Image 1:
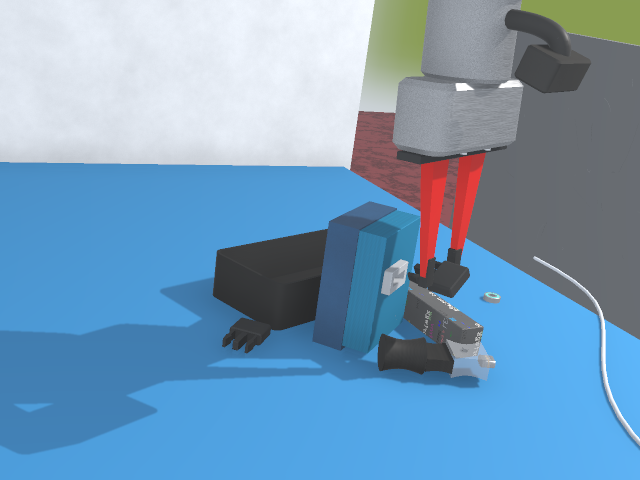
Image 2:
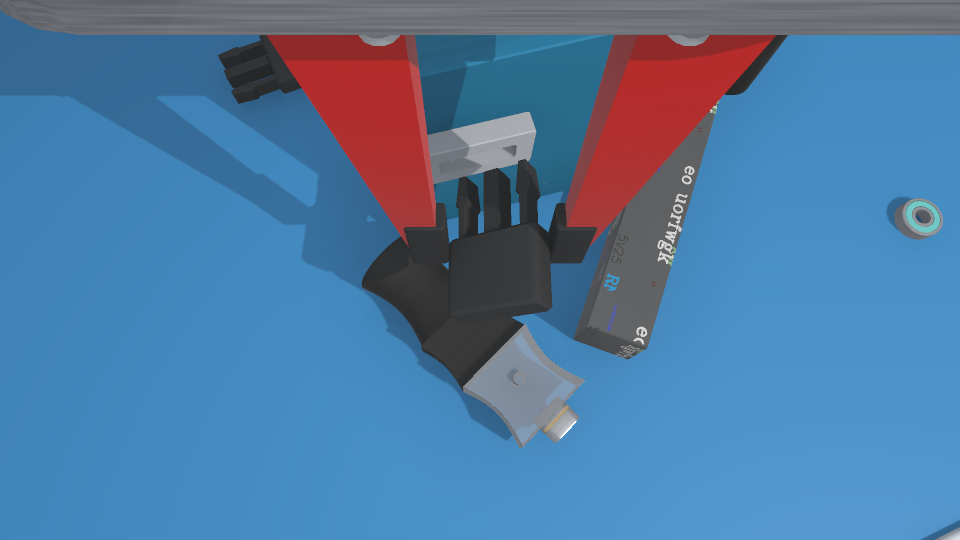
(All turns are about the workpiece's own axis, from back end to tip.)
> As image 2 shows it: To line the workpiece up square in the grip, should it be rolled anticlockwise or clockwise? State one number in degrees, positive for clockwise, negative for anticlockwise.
30
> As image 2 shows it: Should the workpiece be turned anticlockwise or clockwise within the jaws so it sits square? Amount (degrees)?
30° clockwise
